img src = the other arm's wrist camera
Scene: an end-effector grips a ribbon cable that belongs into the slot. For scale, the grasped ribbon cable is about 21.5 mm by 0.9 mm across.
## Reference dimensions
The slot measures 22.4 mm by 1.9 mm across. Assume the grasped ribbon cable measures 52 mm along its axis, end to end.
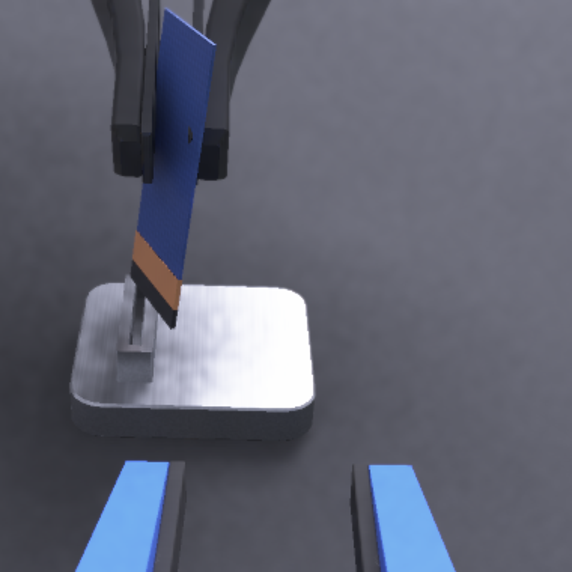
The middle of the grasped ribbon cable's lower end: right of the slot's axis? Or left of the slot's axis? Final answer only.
right
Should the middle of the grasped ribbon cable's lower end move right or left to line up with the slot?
left
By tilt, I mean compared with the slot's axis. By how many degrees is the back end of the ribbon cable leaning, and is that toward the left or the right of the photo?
7°, toward the right.
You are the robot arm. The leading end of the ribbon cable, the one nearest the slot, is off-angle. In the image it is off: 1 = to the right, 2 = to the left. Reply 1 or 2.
2
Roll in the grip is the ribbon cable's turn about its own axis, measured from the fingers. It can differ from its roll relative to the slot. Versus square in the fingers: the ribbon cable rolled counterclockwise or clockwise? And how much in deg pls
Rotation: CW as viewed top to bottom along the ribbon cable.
24° counterclockwise
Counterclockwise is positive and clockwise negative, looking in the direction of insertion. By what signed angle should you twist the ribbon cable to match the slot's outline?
-23°
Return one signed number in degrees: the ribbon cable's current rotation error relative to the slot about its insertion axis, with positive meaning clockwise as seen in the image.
-23
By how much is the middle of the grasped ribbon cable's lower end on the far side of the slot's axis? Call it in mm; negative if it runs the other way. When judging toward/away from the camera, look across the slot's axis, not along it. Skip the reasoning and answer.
-6
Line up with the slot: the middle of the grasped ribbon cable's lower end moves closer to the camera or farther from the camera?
farther
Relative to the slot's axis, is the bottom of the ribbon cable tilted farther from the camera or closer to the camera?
closer
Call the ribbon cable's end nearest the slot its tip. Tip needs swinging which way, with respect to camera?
Away from the camera.
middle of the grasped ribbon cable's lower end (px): [151, 302]
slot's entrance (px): [138, 311]
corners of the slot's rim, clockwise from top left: [137, 281], [146, 281], [140, 344], [130, 343]
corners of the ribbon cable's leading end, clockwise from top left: [130, 277], [134, 276], [175, 329], [170, 329]
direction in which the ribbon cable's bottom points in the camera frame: [-0.18, 0.86, 0.47]
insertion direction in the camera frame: [-0.08, 0.81, 0.58]
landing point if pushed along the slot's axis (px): [151, 327]
